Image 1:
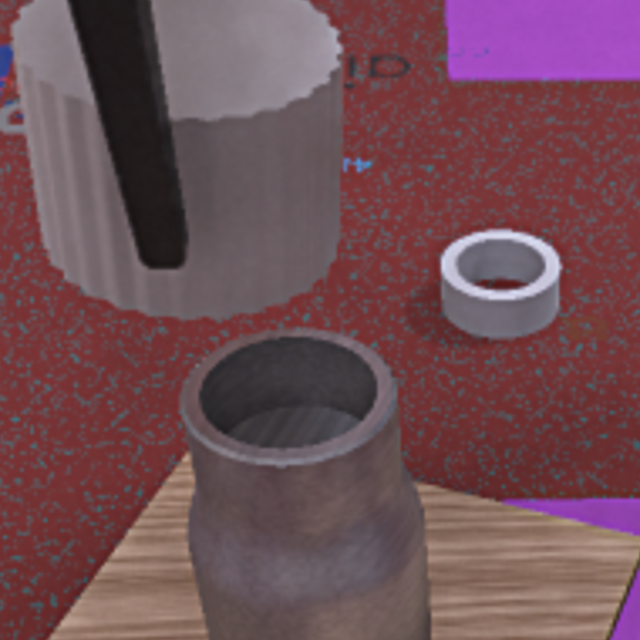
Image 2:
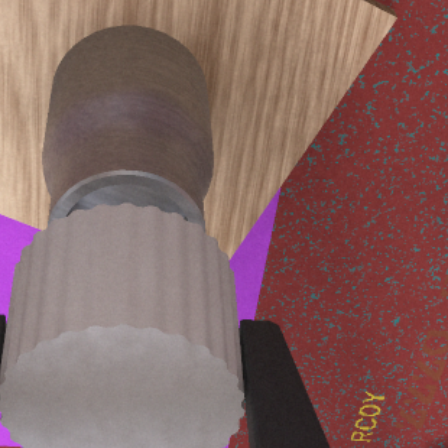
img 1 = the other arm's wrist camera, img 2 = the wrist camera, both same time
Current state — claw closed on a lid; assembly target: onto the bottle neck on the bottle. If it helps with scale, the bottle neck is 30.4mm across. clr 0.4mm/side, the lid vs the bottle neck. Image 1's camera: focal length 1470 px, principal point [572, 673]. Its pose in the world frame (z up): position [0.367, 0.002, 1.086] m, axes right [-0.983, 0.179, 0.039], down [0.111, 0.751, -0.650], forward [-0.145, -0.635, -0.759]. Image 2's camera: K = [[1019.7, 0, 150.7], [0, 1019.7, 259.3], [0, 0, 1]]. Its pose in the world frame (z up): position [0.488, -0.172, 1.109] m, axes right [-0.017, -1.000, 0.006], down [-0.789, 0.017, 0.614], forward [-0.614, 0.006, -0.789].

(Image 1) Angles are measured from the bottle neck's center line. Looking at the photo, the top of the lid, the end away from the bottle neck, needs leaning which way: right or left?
left
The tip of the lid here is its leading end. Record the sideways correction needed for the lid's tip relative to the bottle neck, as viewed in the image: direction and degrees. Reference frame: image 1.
Right, 5°
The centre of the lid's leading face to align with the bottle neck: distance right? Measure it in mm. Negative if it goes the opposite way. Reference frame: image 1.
+9.1
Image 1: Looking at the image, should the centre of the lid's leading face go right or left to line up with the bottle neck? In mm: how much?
9.1 mm right
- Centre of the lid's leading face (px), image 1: [194, 233]
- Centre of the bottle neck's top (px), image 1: [289, 390]
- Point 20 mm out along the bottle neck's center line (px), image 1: [272, 268]
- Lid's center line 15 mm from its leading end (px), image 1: [186, 122]
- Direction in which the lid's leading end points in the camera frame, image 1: [-0.13, 0.65, 0.75]
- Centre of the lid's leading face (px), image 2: [124, 287]
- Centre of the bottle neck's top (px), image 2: [126, 238]
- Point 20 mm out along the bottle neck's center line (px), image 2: [124, 307]
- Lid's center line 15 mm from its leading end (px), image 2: [122, 356]
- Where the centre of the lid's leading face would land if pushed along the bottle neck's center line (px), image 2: [126, 199]
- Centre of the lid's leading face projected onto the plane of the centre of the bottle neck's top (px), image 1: [222, 394]
